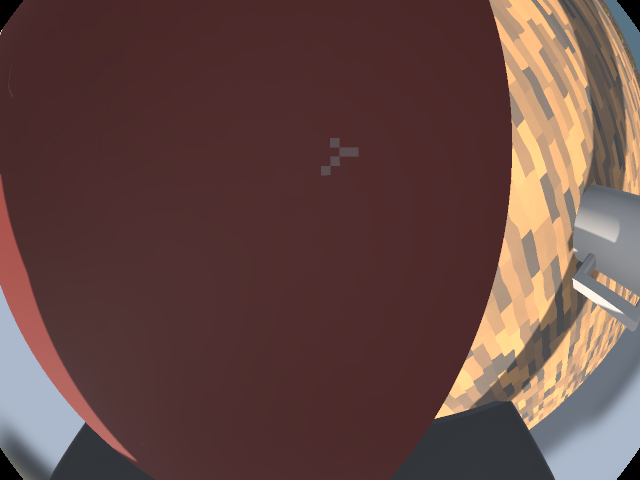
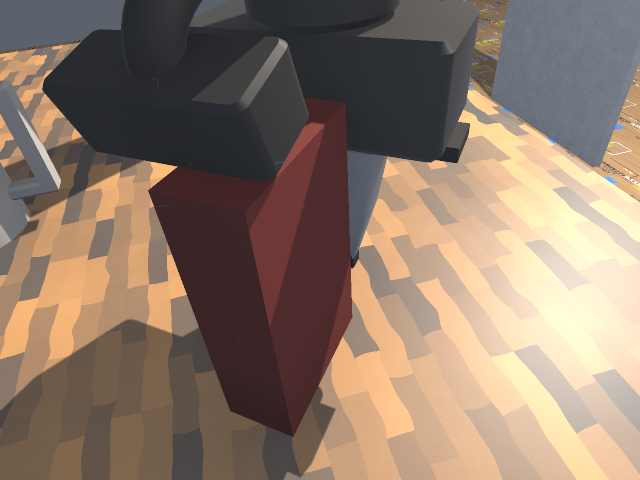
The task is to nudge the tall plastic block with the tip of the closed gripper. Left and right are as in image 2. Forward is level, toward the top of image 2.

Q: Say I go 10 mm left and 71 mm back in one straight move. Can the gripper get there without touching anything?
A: No
